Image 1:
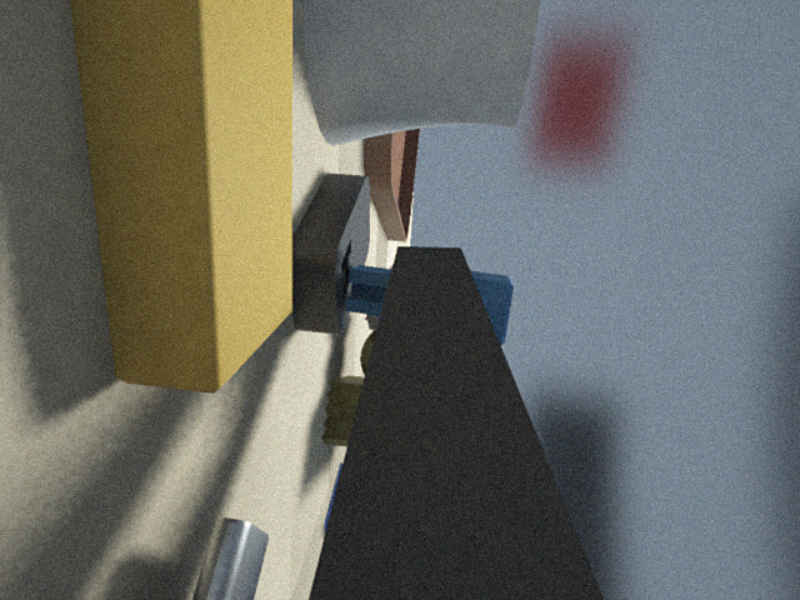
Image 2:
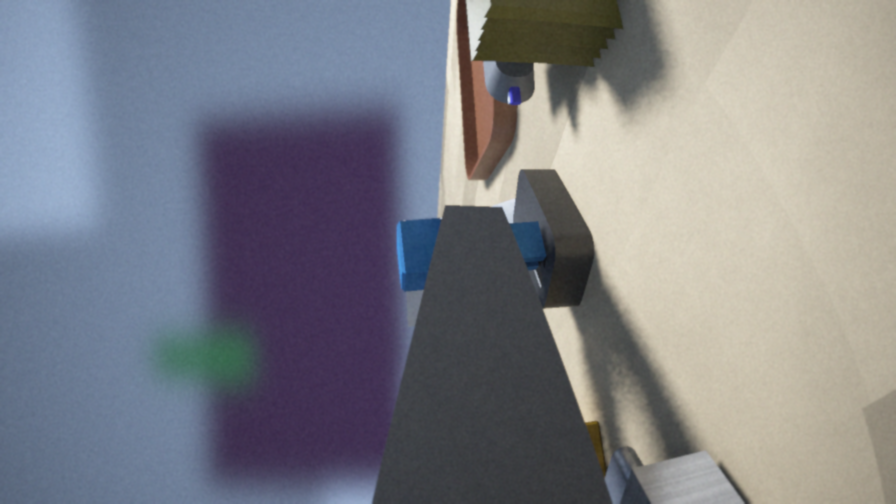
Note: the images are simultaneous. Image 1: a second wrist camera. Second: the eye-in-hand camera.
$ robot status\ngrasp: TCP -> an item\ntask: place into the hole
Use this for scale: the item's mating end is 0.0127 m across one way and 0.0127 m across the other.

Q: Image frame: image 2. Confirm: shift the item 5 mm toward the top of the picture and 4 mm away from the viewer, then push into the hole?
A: No. That move goes the wrong way. Swing the item's tail end 3° toward the top of the picture and 3° away from the viewer, pivoting on its tip. Turn it 29° anticlockwise, as seen from its tail end. Shift the item 5 mm toward the bottom of the picture and 4 mm away from the viewer. Then push it straight in.
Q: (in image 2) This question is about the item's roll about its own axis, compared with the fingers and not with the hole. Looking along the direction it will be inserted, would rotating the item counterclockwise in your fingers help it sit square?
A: Yes
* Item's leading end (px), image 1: (353, 287)
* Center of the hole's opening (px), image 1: (347, 270)
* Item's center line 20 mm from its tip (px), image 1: (417, 296)
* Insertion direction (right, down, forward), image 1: [-0.99, -0.10, 0.08]
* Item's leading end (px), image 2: (536, 246)
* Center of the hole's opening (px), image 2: (538, 260)
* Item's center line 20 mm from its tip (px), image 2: (480, 250)
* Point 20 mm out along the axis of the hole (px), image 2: (482, 262)
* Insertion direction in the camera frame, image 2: [1.00, -0.04, 0.09]
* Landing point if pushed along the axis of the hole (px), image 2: (541, 245)
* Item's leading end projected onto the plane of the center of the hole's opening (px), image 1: (348, 286)
